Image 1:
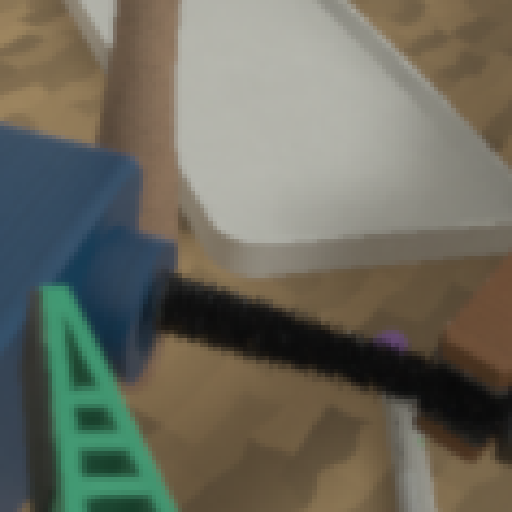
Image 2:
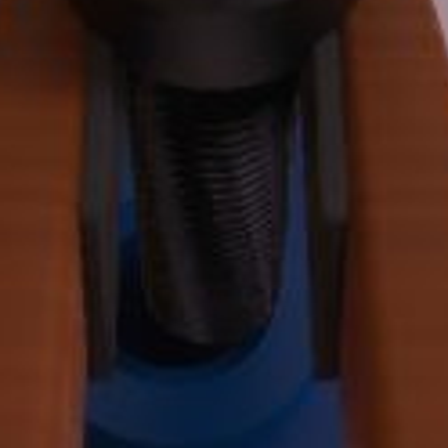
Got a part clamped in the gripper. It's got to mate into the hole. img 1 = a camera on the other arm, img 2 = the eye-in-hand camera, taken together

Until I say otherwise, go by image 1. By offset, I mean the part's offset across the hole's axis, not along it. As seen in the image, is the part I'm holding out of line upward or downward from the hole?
upward

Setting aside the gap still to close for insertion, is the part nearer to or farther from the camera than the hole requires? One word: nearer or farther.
nearer
